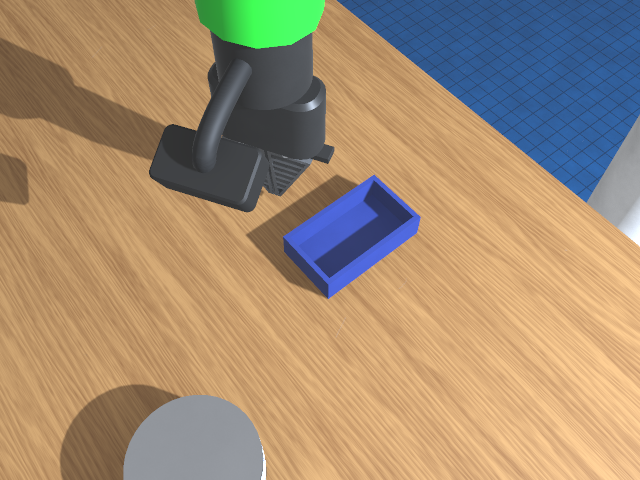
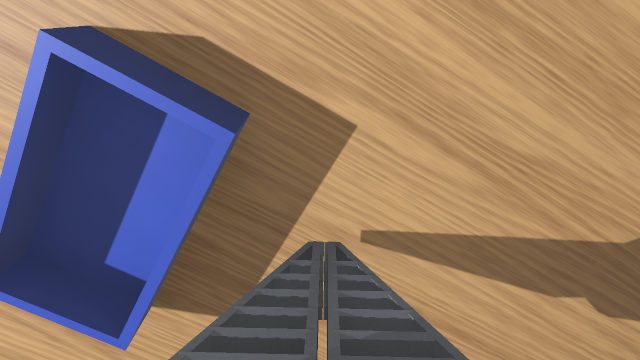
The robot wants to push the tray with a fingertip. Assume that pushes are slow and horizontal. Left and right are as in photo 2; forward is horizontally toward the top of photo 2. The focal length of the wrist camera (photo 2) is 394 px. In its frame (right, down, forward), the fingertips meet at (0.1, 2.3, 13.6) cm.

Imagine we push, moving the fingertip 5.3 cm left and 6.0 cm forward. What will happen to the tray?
It slides, and turns counterclockwise by about 35° (seen from above).
